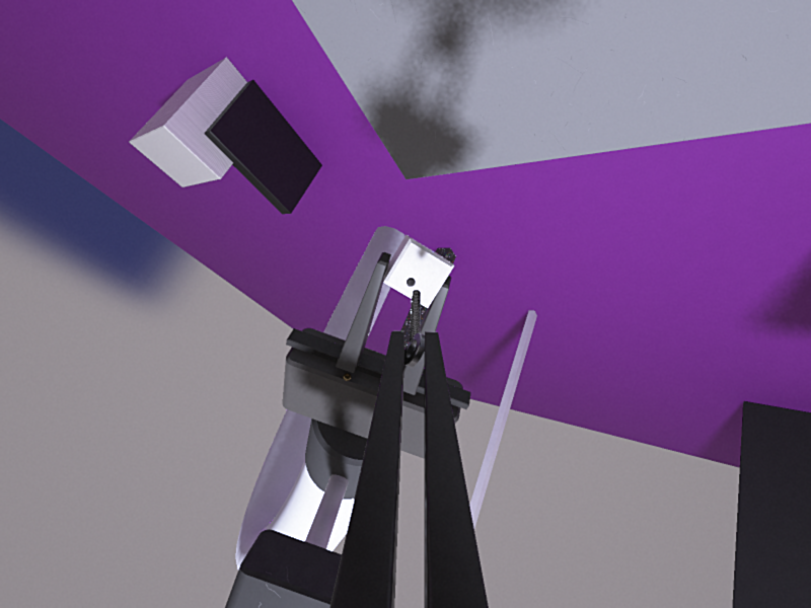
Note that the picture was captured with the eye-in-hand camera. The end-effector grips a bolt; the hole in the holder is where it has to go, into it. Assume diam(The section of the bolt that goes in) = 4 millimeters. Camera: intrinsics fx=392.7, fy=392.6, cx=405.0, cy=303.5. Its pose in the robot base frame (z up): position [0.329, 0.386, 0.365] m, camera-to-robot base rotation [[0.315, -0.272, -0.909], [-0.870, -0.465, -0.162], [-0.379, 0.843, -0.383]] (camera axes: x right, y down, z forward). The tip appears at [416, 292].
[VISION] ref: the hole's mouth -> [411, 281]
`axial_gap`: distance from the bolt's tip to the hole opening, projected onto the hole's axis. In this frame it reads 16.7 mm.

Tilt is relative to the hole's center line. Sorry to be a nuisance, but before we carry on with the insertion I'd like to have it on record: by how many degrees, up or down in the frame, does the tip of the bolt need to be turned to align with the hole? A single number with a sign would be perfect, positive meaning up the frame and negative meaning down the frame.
-22°
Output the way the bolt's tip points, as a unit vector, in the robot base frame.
[-0.57, 0.10, -0.82]
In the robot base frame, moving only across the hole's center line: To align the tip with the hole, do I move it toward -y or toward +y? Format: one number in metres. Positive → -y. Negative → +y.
-0.0018
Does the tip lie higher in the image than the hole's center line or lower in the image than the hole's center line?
lower
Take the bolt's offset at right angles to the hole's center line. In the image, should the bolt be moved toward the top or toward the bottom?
Top
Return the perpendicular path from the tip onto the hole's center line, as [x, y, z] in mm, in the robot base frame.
[0.6, 1.8, -0.9]
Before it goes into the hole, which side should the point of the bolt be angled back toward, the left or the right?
It should be angled back toward the left.
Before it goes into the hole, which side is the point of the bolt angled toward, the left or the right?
It's angled toward the right.
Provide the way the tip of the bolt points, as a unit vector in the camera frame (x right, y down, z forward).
[0.04, -0.58, 0.81]
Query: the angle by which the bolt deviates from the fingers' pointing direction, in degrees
8°
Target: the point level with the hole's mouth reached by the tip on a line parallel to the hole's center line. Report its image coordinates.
[413, 285]
